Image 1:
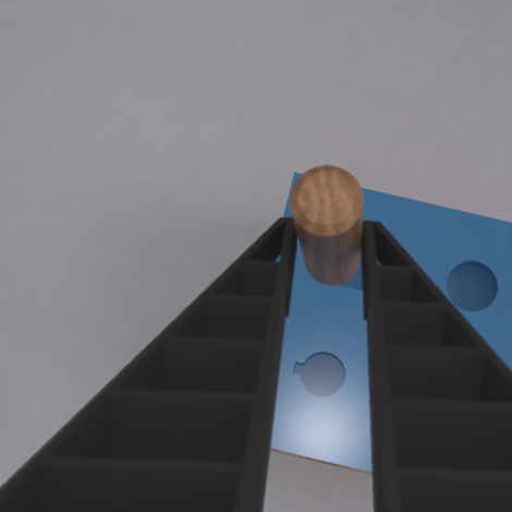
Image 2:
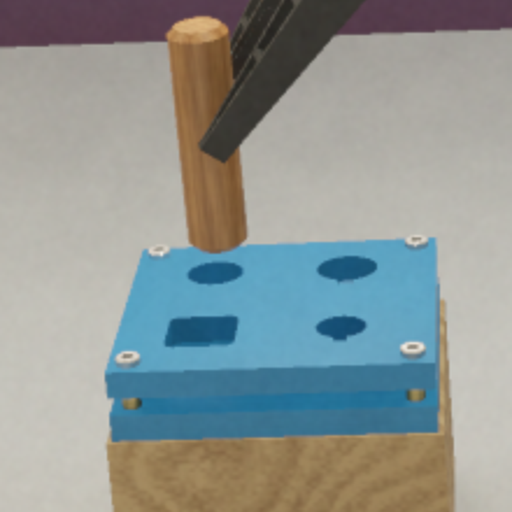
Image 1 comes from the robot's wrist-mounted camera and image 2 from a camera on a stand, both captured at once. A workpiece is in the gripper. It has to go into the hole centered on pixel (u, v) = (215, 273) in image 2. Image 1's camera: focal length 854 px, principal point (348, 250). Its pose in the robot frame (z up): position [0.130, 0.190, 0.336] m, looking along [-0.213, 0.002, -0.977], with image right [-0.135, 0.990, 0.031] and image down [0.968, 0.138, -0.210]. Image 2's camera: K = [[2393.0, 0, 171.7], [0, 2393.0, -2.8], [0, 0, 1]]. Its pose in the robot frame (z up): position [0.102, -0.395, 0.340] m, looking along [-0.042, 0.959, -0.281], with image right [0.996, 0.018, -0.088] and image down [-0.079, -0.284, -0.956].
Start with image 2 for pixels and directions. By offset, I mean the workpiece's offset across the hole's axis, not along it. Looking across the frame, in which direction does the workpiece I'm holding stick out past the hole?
To the right.
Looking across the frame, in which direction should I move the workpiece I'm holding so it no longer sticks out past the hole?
To the left.
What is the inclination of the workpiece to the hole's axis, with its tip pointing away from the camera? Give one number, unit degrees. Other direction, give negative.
2
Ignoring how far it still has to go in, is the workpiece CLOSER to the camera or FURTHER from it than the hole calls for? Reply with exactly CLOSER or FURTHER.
CLOSER
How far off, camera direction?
44 mm too close to the camera.
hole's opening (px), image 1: (472, 285)
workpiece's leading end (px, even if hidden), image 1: (332, 259)
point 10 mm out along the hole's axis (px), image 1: (477, 280)
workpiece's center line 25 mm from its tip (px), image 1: (330, 237)
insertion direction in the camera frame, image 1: [-0.03, 0.21, 0.98]
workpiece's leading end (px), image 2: (218, 243)
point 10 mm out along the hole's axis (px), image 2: (212, 240)
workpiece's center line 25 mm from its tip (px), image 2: (209, 155)
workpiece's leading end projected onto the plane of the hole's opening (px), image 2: (227, 337)
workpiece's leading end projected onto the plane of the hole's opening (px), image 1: (331, 276)
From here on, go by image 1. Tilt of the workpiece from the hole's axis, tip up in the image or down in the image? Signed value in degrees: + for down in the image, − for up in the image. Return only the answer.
1
